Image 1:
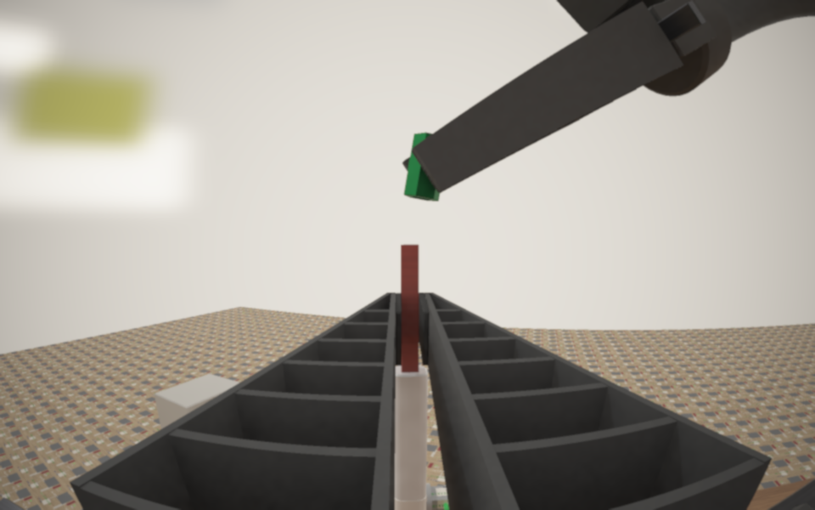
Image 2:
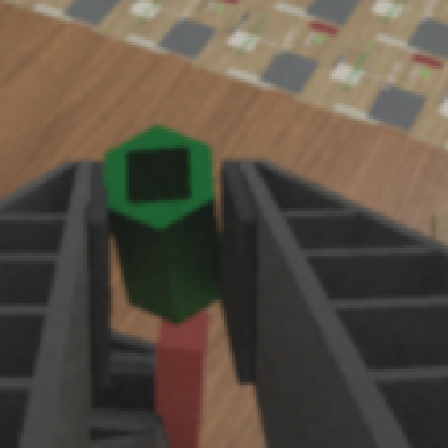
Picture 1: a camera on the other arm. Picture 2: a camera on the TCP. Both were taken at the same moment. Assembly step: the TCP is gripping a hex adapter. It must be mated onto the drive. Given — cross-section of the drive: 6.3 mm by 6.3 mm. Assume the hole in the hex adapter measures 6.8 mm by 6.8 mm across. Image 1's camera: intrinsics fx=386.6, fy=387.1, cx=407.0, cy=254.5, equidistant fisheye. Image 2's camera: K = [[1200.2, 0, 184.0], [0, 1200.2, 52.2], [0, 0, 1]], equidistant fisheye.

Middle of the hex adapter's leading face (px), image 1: (421, 198)
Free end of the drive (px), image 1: (409, 244)
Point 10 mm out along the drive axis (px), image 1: (409, 217)
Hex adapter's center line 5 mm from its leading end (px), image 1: (423, 184)
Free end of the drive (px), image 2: (183, 329)
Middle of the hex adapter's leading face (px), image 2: (175, 278)
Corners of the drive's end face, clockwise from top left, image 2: (163, 307), (209, 313), (204, 351), (156, 346)
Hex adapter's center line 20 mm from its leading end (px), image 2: (160, 189)
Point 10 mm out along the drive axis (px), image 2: (185, 284)
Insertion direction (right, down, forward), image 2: [-0.02, 0.74, 0.67]
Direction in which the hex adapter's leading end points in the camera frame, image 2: [0.07, 0.63, 0.78]
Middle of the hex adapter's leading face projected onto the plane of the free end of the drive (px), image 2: (173, 354)
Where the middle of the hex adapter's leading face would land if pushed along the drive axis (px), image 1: (421, 244)

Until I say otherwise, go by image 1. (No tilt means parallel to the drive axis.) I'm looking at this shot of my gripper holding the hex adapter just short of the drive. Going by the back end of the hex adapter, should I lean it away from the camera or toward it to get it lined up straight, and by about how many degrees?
Away from the camera, 4°

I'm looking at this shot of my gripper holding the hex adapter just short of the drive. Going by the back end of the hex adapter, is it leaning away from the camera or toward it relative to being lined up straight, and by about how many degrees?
Toward the camera, 4°

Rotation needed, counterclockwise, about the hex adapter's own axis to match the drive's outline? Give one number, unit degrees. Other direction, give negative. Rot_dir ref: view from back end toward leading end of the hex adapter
-9

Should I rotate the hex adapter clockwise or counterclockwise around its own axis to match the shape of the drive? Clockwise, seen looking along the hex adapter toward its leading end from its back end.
Clockwise

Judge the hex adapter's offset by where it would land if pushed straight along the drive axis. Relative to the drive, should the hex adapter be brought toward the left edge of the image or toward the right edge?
It should be brought toward the left edge.

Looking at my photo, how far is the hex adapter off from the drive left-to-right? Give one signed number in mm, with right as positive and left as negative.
+4 mm

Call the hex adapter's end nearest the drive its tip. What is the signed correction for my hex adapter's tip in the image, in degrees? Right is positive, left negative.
10°

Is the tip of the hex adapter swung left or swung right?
It's swung left.

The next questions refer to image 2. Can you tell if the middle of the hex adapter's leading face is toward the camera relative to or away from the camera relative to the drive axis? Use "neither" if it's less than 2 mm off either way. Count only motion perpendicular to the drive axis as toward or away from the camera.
Toward
